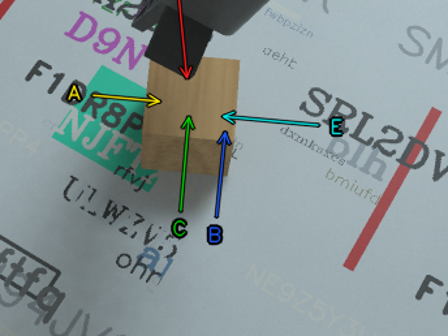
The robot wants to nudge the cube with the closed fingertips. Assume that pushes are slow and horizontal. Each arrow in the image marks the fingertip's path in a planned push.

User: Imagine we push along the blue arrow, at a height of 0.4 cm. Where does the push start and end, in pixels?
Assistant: From (216, 216) to (225, 132)

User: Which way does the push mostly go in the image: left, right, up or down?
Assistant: up

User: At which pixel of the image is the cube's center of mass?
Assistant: (189, 115)

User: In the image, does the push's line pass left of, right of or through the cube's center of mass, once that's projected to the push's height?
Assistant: Right of it

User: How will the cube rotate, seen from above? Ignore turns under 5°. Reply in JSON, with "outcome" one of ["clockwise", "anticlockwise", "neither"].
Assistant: {"outcome": "anticlockwise"}
